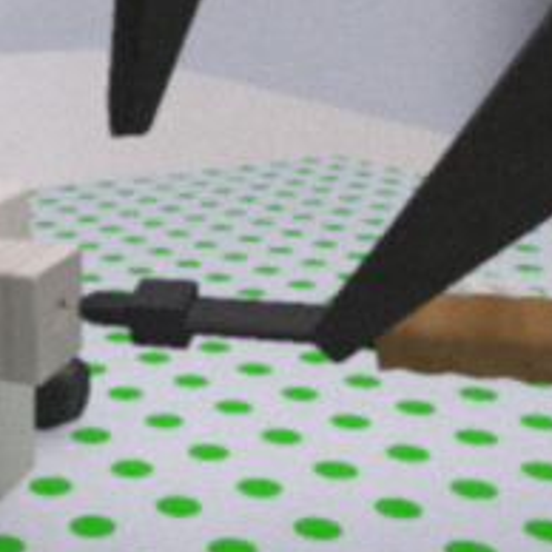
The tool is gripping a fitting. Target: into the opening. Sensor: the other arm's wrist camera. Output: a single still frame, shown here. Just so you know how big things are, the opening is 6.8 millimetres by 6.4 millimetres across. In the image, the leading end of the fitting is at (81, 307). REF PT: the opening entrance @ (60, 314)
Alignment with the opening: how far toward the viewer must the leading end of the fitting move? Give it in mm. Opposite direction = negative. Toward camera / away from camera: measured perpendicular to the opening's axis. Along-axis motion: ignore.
2.2
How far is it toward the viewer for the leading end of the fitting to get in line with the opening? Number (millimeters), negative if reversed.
2.2
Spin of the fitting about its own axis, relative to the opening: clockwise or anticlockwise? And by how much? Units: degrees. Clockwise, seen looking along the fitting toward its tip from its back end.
Unclear from this view: somewhere between 18° clockwise and 20° anticlockwise. I'd look again from closer, or from another side.
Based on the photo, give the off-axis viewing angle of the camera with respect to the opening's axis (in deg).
68°
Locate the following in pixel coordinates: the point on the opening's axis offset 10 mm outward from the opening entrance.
(114, 321)
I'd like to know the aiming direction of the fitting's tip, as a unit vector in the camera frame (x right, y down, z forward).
[-0.90, -0.07, 0.43]
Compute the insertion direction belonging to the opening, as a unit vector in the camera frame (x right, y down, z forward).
[-0.89, -0.11, 0.43]
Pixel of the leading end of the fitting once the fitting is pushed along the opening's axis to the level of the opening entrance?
(66, 305)
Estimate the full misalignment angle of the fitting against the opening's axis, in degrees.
3°
